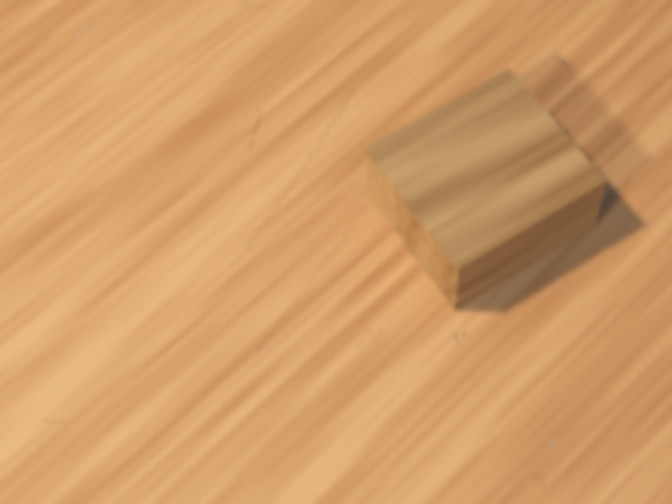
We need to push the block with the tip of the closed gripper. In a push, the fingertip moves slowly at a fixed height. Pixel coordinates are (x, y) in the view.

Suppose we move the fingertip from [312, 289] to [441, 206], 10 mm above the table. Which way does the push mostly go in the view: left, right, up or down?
right

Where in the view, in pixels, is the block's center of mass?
[482, 188]

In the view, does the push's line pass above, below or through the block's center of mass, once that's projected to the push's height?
Through it

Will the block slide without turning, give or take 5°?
Yes
